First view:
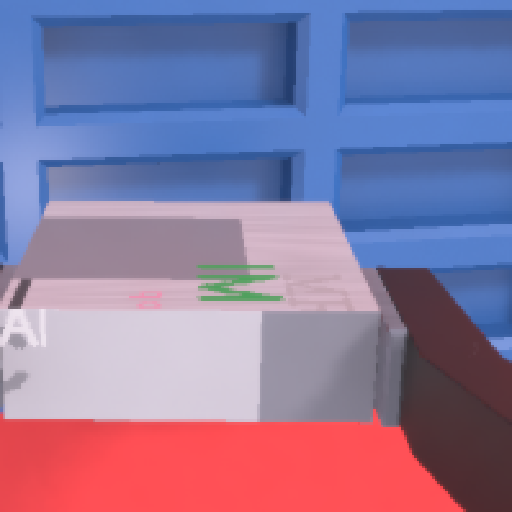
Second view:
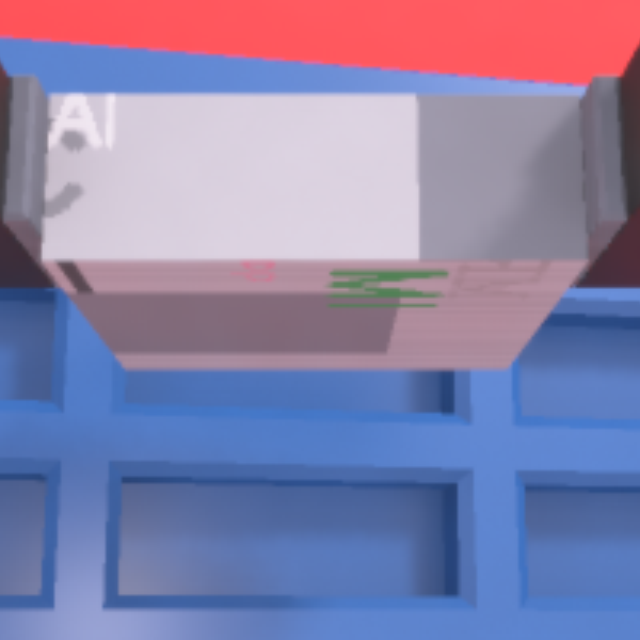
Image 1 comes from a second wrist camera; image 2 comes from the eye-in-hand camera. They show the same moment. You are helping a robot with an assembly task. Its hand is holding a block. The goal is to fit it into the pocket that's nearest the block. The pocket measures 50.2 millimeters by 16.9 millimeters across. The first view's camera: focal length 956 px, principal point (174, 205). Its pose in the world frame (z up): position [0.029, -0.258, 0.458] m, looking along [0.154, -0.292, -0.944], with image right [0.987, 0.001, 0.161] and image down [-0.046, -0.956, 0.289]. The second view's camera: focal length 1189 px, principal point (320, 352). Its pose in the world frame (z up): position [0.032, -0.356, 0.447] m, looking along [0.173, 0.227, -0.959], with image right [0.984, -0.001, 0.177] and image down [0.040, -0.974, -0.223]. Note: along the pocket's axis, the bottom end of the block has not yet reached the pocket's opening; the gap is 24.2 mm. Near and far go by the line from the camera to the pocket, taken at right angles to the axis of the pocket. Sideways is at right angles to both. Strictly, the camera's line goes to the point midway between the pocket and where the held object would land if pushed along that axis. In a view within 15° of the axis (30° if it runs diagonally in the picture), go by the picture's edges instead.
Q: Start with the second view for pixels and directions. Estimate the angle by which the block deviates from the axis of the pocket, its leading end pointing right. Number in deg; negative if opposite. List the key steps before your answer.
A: Leading end at (316, 309)
30 mm back along its center line: (315, 237)
If it were straight, that would be at (365, 236)
The difference has a component of 49.1 px left
At about 9.24 px/mm, that's 49.1 / 9.24 = 5.3 mm
Its back end leans asin(5.3 / 30) = 10° that way, so its leading end points right
=> 10
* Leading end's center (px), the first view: (189, 244)
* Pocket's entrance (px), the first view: (174, 204)
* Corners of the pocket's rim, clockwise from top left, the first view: (48, 169), (295, 159), (292, 237), (51, 250)
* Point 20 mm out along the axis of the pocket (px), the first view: (191, 236)
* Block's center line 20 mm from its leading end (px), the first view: (188, 286)
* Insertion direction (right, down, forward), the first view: [-0.16, -0.29, 0.94]
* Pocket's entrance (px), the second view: (296, 351)
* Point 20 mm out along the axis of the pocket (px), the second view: (319, 317)
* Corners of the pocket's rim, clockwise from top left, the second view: (129, 289), (455, 304), (458, 411), (125, 401)
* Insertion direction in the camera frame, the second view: [-0.18, 0.22, 0.96]
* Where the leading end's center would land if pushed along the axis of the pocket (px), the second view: (288, 350)
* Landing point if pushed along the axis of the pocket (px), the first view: (168, 205)
